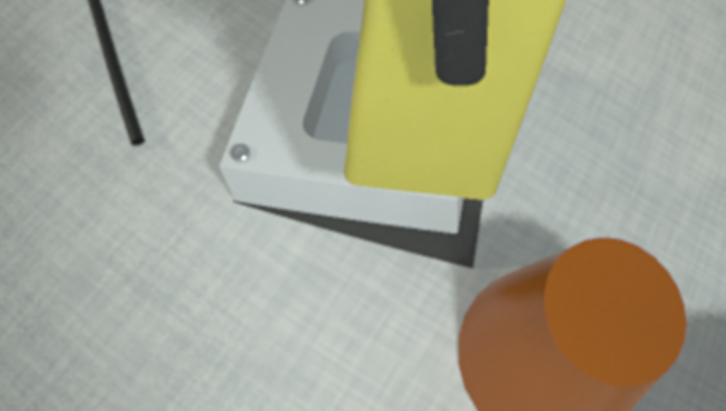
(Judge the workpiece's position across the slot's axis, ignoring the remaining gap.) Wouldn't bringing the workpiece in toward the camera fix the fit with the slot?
No
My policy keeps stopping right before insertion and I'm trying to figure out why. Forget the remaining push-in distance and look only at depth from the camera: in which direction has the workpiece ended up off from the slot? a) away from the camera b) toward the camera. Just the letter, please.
b
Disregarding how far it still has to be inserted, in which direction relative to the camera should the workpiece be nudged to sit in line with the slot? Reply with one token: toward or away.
away
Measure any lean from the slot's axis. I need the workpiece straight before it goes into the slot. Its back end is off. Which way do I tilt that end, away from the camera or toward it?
Toward the camera.
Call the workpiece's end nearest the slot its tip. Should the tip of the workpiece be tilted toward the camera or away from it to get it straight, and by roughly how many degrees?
Away from the camera, 4.4°
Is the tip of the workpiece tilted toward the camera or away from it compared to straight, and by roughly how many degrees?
Toward the camera, 4.4°
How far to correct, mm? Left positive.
9.6 mm
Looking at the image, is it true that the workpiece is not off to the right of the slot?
No
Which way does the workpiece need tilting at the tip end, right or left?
Right
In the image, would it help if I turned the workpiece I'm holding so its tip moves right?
Yes
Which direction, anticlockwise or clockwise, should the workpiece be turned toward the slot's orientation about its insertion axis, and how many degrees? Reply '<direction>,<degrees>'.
clockwise,8.2
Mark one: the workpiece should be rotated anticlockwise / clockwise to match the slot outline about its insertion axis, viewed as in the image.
clockwise
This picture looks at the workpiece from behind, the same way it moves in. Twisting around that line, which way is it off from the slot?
Counterclockwise.
